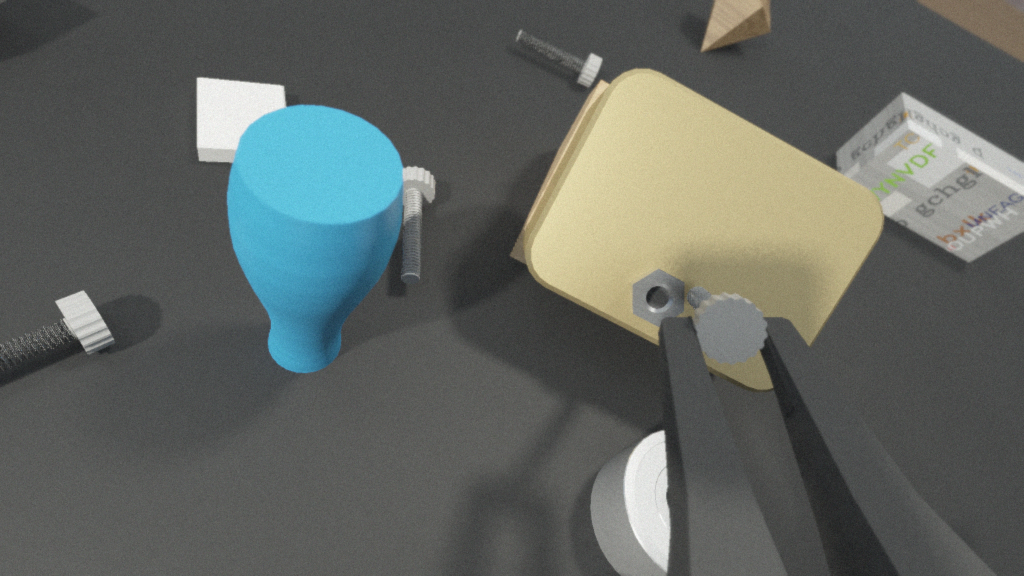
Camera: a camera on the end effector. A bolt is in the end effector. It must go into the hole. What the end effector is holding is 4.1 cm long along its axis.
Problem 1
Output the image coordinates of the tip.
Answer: (697, 296)
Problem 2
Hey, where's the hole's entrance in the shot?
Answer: (658, 298)
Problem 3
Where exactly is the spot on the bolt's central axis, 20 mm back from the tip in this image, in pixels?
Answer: (711, 311)
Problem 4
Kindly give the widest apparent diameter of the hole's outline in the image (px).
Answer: 24
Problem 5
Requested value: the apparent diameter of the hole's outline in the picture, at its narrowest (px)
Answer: 22
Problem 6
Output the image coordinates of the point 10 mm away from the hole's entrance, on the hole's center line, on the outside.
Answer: (668, 305)
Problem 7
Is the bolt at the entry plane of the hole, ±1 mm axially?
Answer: yes
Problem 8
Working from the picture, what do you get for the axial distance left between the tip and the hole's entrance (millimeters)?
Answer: 0.7
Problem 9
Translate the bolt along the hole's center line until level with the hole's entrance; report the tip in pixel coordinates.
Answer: (696, 296)
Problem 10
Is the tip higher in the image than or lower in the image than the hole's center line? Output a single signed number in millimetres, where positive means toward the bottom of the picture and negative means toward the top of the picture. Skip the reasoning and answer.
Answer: -0.5
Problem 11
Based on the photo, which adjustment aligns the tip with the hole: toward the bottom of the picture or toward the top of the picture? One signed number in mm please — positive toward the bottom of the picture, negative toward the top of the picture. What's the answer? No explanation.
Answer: 0.5
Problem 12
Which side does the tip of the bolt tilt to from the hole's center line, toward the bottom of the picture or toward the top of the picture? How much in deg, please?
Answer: 0.2° down
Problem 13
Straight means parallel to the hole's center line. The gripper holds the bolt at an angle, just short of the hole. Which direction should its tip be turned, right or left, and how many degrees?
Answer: Left, 8.7 degrees
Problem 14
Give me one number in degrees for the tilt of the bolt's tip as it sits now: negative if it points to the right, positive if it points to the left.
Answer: -8.7°
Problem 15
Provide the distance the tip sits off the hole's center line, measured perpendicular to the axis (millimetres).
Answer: 10.7
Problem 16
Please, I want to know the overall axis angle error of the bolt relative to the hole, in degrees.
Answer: 8.7
